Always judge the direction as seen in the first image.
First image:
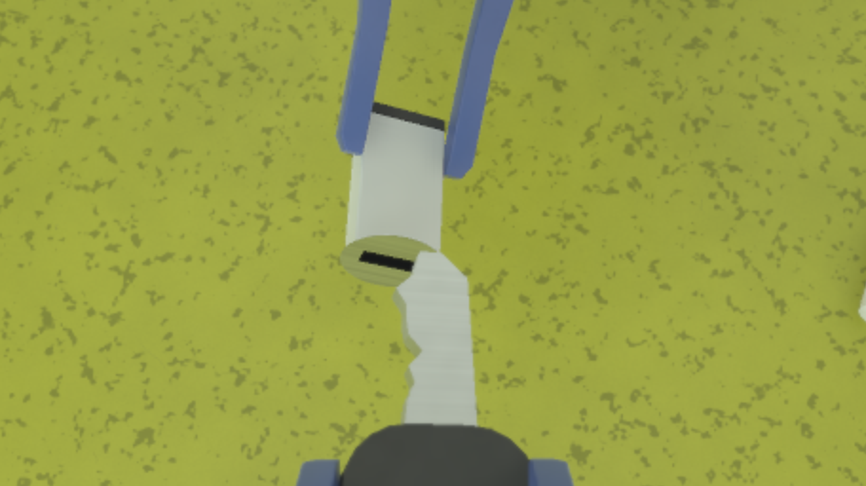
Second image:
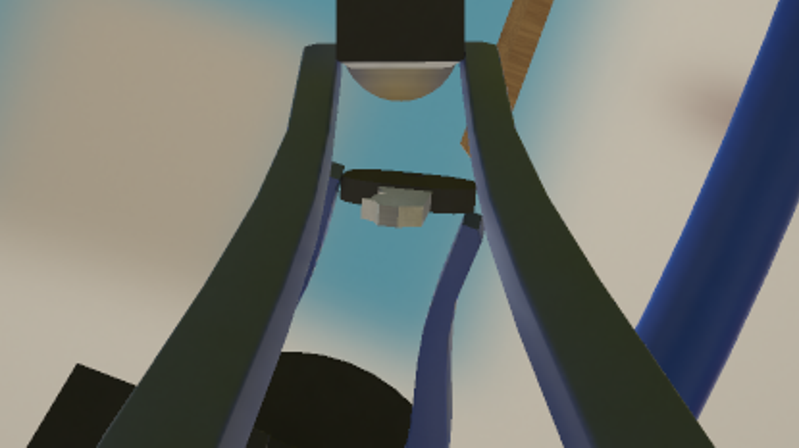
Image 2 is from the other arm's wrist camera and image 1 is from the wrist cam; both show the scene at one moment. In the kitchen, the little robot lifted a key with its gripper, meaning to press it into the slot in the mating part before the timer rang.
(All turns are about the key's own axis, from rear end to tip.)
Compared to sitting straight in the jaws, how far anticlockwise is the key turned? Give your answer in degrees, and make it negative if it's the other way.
-14.1
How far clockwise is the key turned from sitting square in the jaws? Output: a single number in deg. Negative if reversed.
14.1
